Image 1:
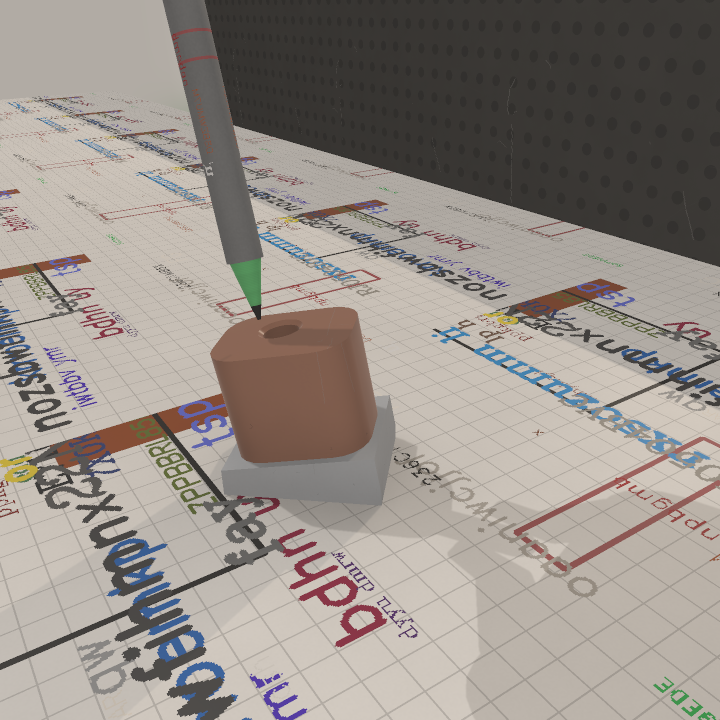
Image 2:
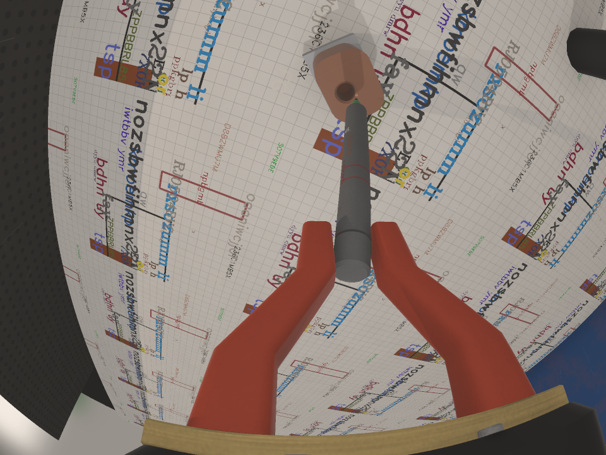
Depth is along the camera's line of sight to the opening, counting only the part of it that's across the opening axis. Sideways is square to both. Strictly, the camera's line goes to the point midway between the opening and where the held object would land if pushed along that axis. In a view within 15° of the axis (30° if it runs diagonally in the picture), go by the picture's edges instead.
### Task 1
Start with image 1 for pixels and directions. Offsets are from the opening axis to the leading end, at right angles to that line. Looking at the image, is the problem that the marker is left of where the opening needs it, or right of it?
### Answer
It's left of it.

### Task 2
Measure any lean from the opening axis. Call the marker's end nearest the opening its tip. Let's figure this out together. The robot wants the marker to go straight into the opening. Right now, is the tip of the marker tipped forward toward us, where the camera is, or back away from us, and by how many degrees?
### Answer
Forward toward us, 11 degrees.

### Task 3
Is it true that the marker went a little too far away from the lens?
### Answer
No
